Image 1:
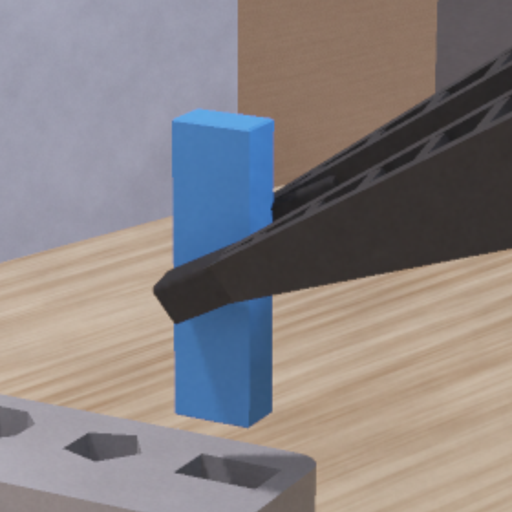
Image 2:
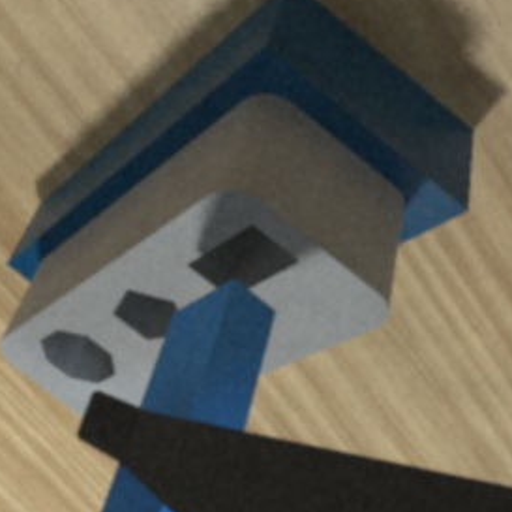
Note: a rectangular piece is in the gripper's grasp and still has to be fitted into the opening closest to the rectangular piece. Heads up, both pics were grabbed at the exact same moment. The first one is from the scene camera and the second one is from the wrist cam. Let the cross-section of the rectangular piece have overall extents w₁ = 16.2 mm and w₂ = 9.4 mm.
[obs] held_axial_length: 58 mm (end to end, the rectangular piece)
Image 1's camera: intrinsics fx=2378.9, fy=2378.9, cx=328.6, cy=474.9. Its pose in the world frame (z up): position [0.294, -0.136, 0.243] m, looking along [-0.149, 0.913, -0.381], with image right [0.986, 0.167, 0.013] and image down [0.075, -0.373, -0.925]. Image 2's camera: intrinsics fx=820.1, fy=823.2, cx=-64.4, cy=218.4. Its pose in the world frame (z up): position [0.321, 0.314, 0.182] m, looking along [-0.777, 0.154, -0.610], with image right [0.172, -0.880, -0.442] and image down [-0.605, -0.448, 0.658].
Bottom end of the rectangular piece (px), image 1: (223, 414)
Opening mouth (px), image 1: (227, 471)
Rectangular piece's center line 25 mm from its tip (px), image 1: (223, 290)
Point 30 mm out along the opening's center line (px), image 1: (227, 324)
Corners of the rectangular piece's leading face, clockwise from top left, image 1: (178, 414), (199, 401), (269, 414), (248, 428)
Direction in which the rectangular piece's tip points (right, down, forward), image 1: [-0.01, 0.93, 0.38]
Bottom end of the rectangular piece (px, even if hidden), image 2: (223, 309)
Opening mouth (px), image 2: (240, 263)
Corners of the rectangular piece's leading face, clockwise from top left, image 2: (178, 311), (235, 279), (272, 308), (212, 338)
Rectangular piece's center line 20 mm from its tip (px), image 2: (196, 396)
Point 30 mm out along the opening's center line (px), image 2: (202, 388)
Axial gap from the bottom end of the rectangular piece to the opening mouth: 11.6 mm
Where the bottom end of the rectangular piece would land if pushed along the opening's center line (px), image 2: (237, 265)
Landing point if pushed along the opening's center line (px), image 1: (223, 470)
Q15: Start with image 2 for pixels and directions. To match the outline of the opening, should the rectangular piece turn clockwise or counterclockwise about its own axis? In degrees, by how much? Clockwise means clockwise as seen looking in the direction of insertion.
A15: 0°
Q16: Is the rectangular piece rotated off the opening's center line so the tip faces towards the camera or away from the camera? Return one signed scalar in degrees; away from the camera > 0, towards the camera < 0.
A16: 0
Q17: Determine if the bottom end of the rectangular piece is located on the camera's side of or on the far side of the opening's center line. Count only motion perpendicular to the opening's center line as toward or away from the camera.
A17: Far side
